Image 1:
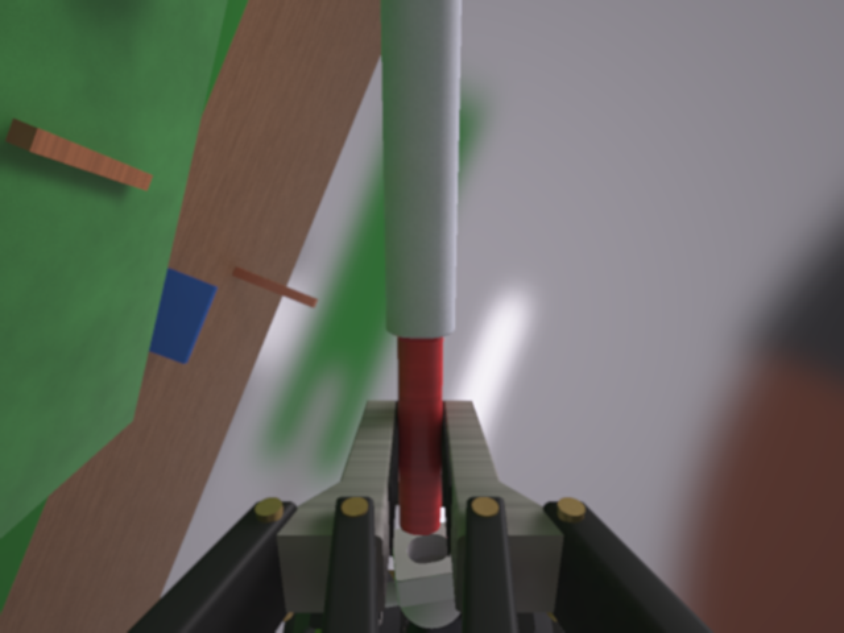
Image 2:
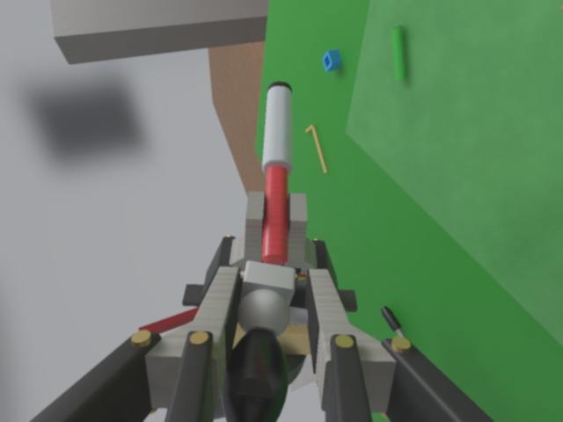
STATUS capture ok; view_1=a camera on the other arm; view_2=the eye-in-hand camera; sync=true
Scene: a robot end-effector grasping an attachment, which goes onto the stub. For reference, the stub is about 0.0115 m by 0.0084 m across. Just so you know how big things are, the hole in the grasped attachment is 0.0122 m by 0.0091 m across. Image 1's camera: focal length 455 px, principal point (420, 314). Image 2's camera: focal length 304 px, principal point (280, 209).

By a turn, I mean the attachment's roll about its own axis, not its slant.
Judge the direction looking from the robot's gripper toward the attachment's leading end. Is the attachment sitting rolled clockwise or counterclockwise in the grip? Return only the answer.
clockwise
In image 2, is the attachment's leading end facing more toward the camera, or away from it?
away
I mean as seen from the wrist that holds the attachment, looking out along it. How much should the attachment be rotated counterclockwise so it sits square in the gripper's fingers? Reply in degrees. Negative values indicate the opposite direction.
8
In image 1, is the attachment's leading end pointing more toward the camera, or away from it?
toward
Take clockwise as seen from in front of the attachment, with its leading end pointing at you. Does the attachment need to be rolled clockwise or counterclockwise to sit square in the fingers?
clockwise
